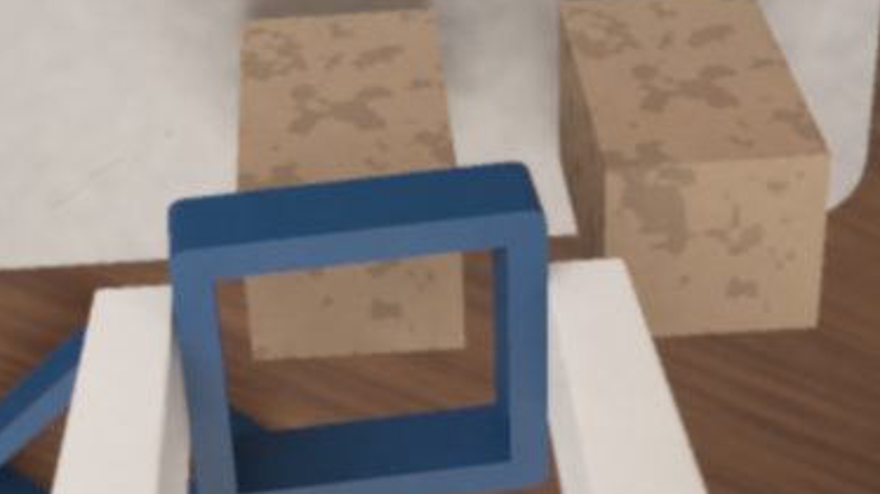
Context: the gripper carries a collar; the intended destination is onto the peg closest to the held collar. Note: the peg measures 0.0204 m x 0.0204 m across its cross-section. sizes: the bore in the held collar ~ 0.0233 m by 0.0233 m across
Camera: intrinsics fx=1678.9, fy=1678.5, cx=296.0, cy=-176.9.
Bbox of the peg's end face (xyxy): [235, 177, 464, 360]
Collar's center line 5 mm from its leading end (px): (365, 360)
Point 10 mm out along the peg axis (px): (357, 348)
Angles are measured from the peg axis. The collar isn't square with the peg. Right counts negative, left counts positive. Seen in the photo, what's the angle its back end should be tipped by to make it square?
4.7°
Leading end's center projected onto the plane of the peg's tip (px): (351, 219)
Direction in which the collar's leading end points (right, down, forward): [-0.09, -0.43, 0.90]
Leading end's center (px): (357, 317)
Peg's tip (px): (353, 271)
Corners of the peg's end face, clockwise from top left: (235, 191), (459, 177), (464, 347), (253, 360)
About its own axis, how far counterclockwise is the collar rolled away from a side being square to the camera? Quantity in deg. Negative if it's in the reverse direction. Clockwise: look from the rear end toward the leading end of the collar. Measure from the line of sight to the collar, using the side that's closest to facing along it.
-4.9
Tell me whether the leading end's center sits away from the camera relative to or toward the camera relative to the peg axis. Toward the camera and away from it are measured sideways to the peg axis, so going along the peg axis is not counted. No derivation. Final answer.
Toward
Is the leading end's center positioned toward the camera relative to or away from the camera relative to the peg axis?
Toward
